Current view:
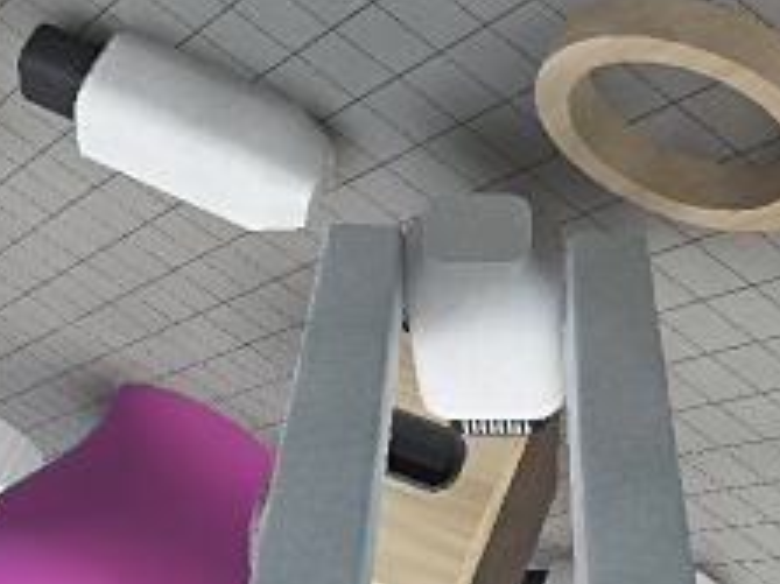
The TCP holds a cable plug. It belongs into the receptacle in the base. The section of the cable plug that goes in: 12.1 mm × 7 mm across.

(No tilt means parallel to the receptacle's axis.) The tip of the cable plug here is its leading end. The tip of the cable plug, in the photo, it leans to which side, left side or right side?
right
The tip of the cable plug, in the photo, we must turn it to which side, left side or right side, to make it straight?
left
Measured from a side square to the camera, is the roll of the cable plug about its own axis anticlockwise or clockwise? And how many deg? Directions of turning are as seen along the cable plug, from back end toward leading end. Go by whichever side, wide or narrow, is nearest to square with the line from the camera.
Clockwise, 7°
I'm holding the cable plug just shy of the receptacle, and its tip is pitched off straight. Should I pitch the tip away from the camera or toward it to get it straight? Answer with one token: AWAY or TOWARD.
AWAY
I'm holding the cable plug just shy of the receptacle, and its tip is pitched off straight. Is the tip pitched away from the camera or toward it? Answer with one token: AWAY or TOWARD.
TOWARD
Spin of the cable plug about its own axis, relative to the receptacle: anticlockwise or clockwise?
Anticlockwise
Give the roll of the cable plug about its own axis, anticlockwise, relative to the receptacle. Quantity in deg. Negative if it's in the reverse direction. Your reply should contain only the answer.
20
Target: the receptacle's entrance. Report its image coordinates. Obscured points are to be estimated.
(411, 449)
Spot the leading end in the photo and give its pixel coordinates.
(498, 408)
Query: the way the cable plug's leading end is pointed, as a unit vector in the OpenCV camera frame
[0.06, 0.67, 0.74]
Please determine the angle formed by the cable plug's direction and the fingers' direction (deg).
63°
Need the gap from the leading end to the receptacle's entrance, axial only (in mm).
10 mm
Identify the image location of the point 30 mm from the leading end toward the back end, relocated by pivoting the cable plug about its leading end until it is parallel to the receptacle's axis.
(494, 292)
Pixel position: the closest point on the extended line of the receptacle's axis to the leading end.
(406, 415)
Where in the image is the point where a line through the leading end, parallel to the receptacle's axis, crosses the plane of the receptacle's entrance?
(499, 443)
